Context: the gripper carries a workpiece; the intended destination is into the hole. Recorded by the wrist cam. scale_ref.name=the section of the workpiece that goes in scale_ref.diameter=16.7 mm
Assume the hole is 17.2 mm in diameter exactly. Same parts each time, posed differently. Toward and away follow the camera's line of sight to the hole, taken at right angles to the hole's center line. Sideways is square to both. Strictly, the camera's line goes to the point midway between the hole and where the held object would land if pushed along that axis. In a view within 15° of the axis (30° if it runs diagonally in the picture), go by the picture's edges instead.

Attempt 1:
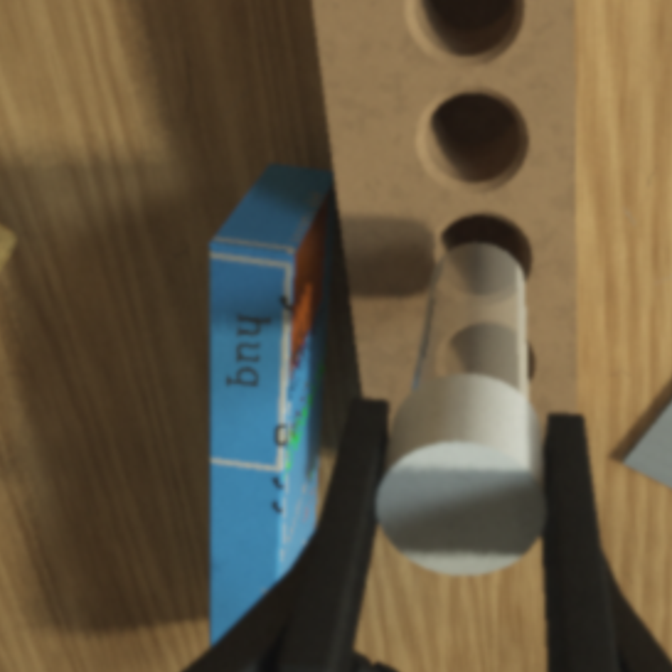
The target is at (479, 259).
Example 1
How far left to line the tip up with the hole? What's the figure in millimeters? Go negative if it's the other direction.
0.0

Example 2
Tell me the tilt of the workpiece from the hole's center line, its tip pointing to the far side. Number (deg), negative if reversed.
0

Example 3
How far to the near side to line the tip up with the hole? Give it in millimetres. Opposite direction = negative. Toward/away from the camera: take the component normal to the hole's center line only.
0.0

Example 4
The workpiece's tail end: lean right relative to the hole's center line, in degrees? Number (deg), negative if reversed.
0

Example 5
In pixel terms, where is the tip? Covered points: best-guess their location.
(477, 282)

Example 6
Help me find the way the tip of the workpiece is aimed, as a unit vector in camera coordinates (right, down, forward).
[0.04, -0.41, 0.91]

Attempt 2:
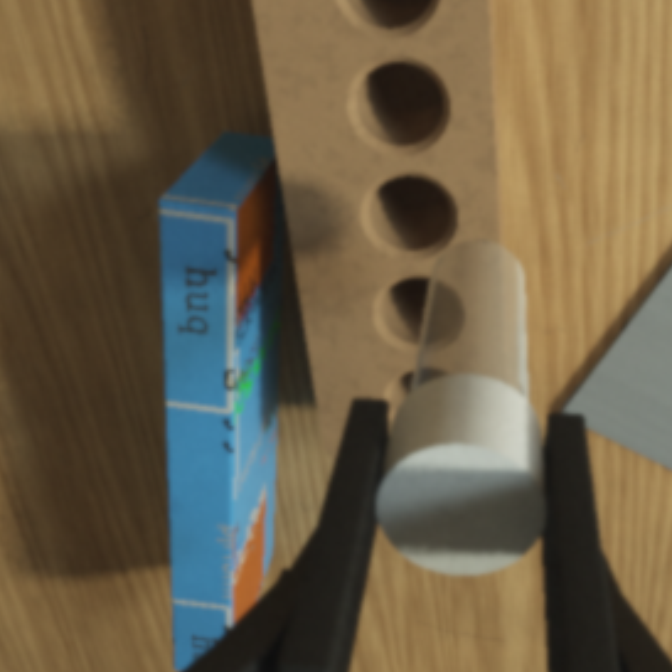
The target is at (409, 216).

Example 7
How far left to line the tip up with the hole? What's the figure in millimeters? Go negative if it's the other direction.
14.8

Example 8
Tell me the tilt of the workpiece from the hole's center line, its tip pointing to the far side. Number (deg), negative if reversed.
0

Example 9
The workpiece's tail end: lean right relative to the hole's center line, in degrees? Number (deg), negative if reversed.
0

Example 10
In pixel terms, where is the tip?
(477, 279)

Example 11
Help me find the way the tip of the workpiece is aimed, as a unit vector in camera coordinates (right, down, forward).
[0.04, -0.43, 0.90]

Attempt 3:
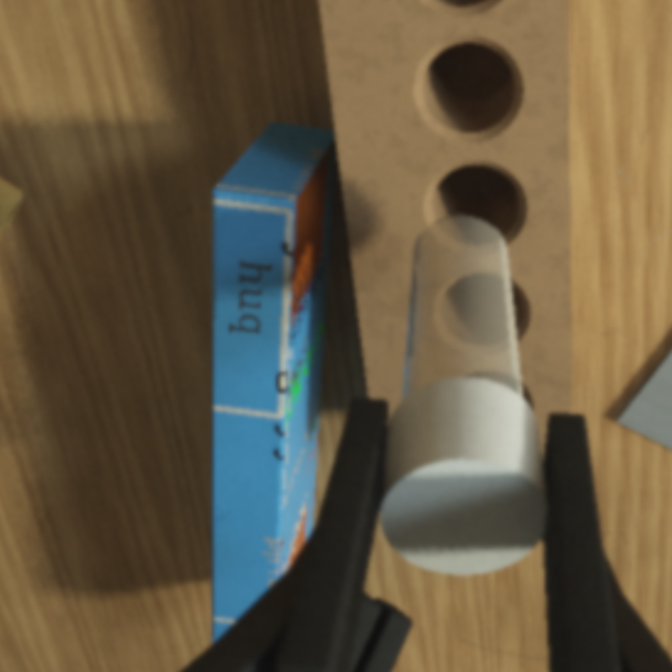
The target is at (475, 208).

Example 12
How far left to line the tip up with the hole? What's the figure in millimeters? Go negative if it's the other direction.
-2.0

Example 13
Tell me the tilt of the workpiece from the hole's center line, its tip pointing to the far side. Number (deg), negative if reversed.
-7

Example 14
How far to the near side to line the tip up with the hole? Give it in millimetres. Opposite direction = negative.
1.4

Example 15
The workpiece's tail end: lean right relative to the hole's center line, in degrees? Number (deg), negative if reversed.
4

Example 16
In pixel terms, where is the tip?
(459, 253)

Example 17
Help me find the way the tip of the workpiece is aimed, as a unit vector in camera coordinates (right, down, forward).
[-0.02, -0.52, 0.85]

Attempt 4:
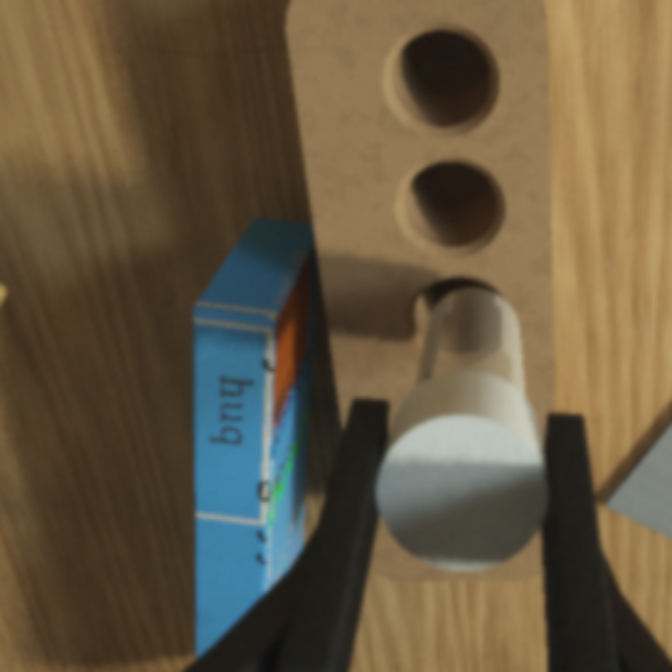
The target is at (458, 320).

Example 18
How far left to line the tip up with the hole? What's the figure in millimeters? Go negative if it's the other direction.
3.0

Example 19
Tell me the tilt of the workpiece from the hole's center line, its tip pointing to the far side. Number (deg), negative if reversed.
11

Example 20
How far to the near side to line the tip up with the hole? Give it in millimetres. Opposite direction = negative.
-3.2

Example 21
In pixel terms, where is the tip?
(473, 330)

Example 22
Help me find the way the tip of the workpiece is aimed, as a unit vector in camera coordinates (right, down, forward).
[0.03, -0.22, 0.97]

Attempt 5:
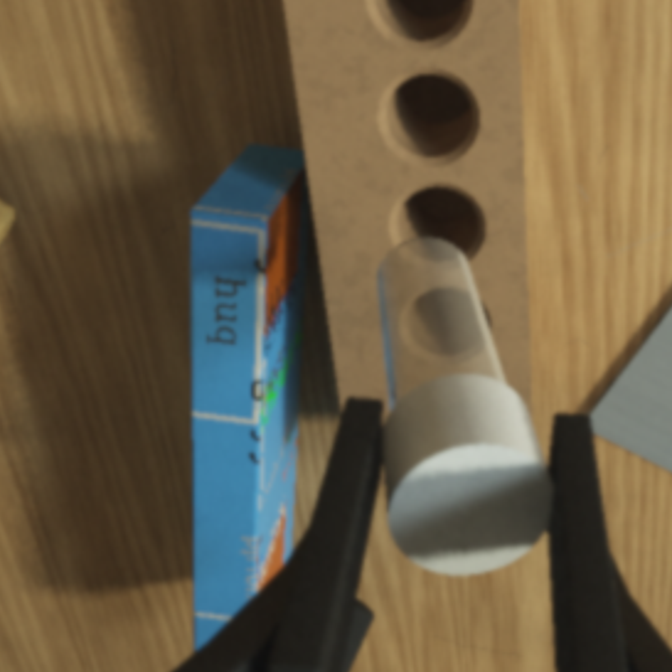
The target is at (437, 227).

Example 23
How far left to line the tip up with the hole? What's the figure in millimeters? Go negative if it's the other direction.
-1.0

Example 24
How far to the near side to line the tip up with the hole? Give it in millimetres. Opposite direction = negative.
-2.0

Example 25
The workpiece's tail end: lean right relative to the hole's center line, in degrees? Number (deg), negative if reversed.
11

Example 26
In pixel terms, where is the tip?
(422, 276)

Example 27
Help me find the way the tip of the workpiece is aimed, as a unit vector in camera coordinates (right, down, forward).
[-0.15, -0.43, 0.89]

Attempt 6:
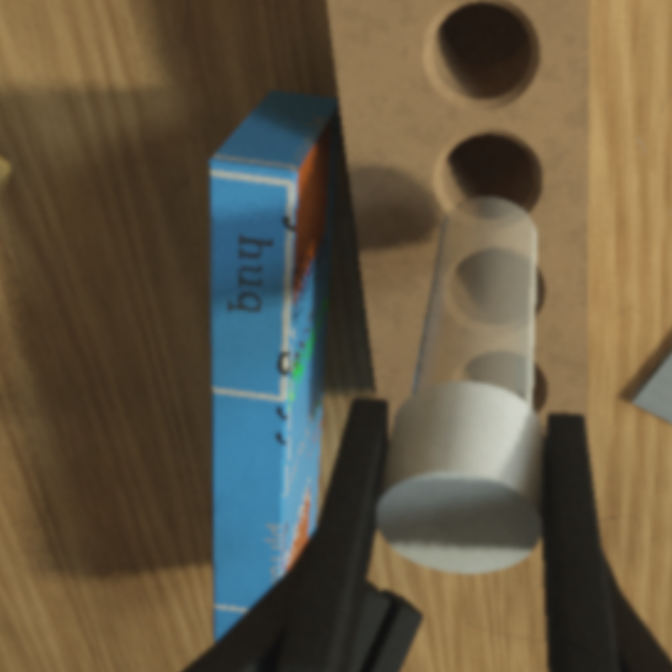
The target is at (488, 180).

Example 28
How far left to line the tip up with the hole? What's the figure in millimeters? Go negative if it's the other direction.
0.6

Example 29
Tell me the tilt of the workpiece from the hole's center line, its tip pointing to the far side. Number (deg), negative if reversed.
-11

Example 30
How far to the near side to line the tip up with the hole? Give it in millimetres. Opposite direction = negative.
4.9

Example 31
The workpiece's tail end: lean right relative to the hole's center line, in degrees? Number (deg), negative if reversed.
-2

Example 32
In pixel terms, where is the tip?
(488, 233)

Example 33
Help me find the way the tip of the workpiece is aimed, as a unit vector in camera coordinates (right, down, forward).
[0.08, -0.60, 0.80]

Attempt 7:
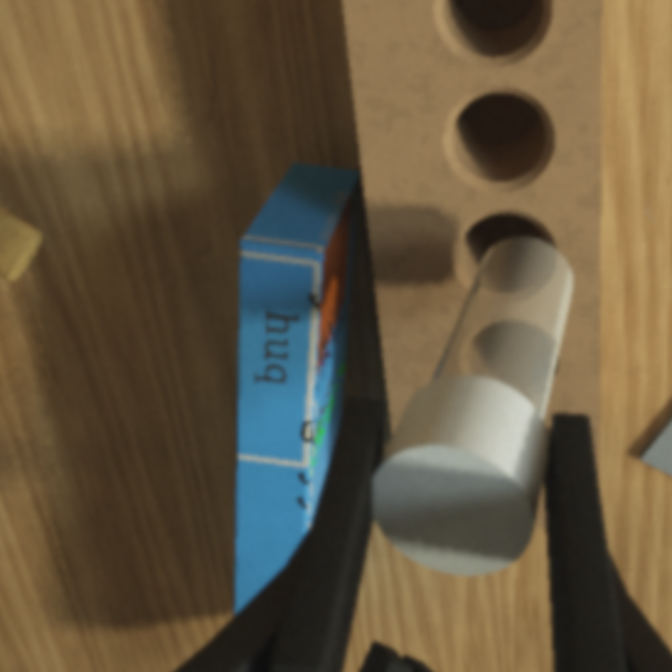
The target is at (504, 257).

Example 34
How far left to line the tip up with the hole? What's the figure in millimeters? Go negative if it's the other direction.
4.0

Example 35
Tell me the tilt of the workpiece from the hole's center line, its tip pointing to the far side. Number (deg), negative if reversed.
-2

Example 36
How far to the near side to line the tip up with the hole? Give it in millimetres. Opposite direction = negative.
-2.2

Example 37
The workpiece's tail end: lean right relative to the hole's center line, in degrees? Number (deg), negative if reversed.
-10

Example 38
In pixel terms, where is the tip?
(526, 276)

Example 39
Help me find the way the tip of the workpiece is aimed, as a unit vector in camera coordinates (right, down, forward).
[0.21, -0.44, 0.87]

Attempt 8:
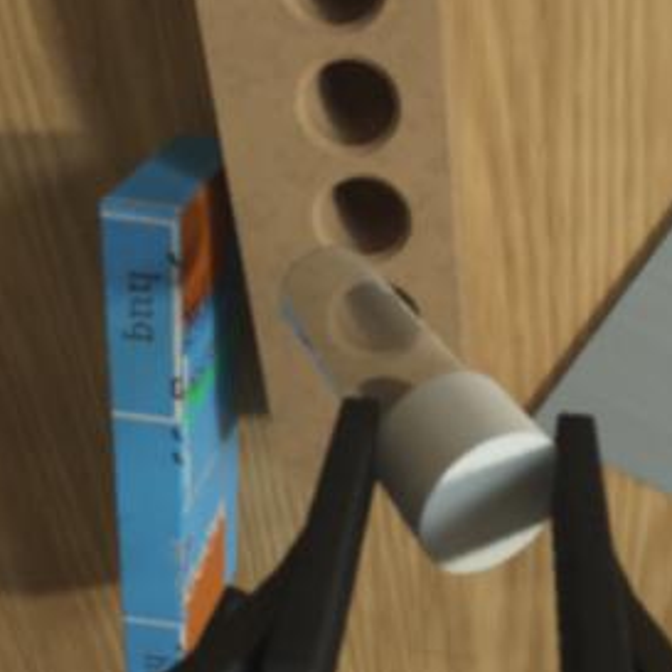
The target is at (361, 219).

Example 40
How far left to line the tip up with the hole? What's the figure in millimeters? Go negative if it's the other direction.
-1.7

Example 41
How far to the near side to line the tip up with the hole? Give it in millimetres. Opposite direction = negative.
2.2

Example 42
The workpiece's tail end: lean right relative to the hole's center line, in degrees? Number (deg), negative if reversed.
29

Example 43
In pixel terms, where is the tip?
(324, 288)

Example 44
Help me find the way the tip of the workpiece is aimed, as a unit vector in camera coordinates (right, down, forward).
[-0.48, -0.40, 0.78]
